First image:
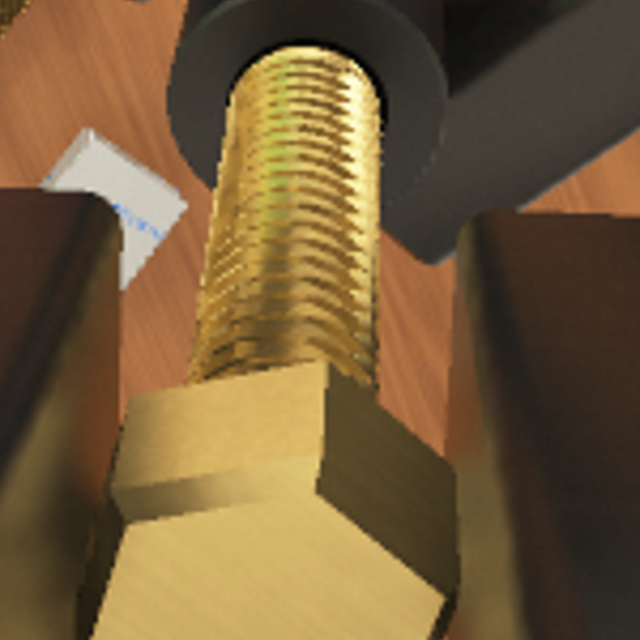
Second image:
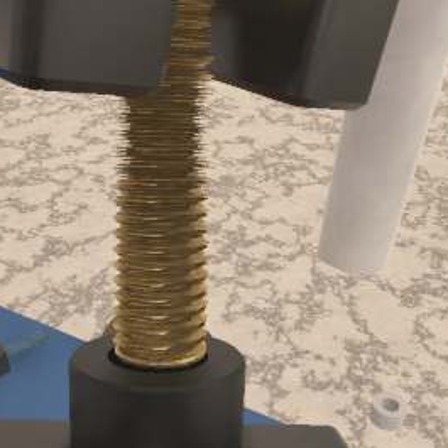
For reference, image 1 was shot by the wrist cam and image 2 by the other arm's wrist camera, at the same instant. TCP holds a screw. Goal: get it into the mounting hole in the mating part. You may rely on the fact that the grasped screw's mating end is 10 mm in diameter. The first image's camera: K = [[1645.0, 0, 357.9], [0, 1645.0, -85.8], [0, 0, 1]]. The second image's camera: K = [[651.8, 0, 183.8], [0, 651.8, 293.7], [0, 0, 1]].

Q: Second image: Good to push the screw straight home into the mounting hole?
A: Yes. It's lined up and straight, so push it straight in.
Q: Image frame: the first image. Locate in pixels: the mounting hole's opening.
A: (307, 110)
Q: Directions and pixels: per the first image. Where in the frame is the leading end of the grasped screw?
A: (305, 108)
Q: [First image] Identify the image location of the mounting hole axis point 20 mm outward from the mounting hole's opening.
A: (291, 298)
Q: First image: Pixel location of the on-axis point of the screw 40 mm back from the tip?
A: (266, 582)
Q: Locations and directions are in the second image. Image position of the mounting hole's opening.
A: (157, 354)
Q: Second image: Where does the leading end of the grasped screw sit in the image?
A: (160, 353)
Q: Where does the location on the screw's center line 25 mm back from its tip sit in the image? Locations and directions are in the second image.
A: (162, 108)
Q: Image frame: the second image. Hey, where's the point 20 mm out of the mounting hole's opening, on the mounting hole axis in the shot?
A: (159, 162)
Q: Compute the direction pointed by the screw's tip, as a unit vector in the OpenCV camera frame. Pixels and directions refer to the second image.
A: [-0.02, 0.97, 0.25]
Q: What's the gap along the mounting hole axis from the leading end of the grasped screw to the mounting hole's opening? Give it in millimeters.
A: 0.2 mm
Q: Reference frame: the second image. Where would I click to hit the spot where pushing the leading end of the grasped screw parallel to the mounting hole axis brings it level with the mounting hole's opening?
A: (160, 355)
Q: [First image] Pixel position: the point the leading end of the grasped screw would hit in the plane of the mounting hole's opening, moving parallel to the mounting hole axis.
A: (305, 107)
